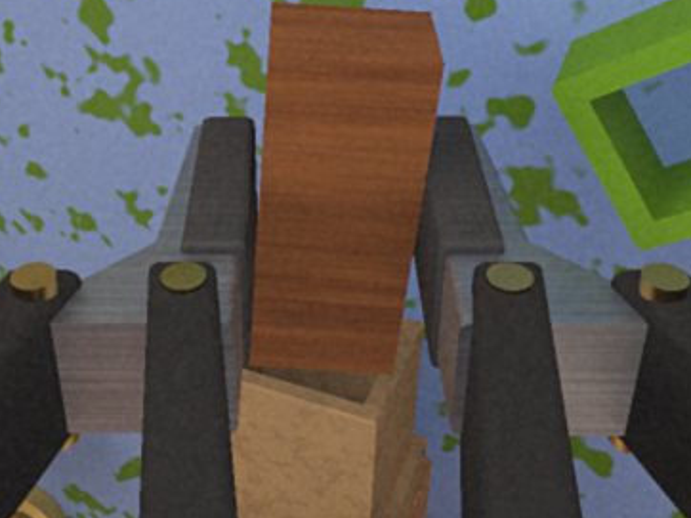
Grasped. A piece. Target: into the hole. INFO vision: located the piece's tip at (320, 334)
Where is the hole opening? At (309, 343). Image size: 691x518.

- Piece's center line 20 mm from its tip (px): (332, 220)
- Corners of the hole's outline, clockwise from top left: (261, 290), (401, 327), (363, 404), (213, 359)
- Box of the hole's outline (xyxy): [213, 290, 401, 404]
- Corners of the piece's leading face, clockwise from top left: (252, 297), (385, 306), (393, 374), (248, 365)
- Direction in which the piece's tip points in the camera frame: [-0.05, 0.84, 0.53]
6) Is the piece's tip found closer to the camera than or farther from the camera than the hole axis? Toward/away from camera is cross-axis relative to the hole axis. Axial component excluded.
Closer
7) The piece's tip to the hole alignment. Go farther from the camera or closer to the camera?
Farther
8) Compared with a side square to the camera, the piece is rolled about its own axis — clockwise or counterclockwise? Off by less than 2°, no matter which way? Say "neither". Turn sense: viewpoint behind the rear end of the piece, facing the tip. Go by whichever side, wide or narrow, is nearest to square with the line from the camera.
Counterclockwise
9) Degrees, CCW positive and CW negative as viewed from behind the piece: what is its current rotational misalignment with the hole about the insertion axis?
22°
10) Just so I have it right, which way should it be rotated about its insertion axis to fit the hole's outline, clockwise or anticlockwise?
Clockwise
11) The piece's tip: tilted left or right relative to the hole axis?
Left
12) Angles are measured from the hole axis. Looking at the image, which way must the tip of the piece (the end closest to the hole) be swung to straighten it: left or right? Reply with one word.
right
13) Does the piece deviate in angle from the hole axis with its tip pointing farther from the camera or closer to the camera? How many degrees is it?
1° farther
